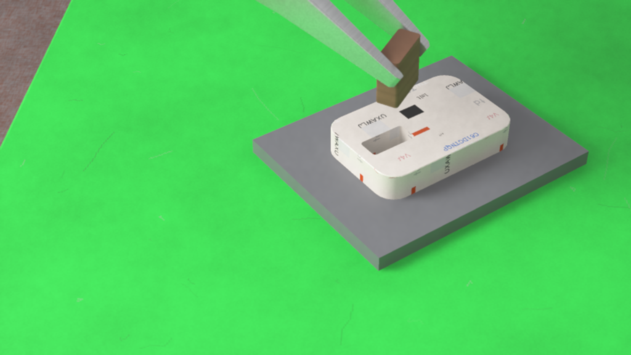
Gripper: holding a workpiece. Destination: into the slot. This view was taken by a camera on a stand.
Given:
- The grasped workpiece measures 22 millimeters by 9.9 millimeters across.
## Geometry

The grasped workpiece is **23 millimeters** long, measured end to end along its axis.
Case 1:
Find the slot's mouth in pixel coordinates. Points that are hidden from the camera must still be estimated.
(387, 140)

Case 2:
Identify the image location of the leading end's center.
(397, 90)

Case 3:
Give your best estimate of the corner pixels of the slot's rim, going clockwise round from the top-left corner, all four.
(359, 143), (400, 125), (415, 136), (374, 155)

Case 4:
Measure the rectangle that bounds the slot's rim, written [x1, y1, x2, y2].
[359, 125, 415, 155]

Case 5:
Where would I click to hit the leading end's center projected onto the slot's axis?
(390, 73)

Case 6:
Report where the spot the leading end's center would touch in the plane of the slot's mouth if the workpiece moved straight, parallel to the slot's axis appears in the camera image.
(394, 156)

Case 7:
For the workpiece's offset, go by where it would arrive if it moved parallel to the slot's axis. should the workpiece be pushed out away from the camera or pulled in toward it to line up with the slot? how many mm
pushed out away from the camera, 11.6 mm

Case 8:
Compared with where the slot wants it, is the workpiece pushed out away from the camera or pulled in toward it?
Pulled in

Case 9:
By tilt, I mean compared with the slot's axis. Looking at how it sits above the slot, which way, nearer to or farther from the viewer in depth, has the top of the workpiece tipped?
Toward the viewer

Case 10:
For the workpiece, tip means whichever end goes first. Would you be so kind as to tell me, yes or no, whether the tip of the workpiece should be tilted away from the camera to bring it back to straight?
No

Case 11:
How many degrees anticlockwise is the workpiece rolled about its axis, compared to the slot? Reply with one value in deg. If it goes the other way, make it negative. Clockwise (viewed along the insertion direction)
27

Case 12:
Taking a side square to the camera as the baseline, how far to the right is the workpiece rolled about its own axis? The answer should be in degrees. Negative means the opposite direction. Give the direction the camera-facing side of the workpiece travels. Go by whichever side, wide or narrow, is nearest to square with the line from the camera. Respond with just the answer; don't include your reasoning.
-24

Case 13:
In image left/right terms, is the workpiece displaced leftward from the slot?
No

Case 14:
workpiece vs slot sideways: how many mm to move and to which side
3.1 mm, left

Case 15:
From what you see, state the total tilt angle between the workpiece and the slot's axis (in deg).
4 degrees
